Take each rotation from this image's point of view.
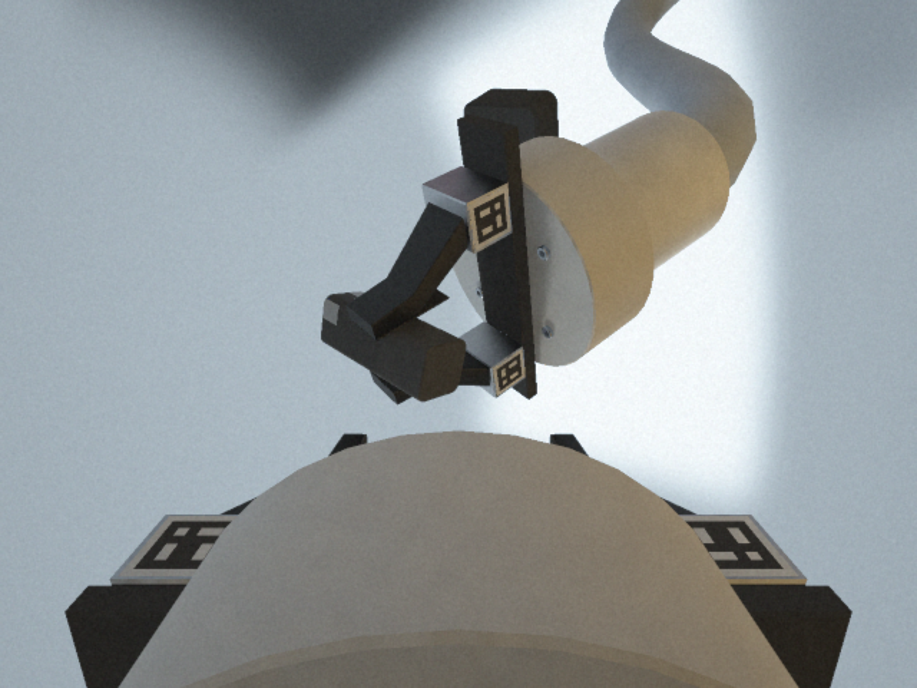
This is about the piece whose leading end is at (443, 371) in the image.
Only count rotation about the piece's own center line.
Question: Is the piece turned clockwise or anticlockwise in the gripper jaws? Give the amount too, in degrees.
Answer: Clockwise, 28°
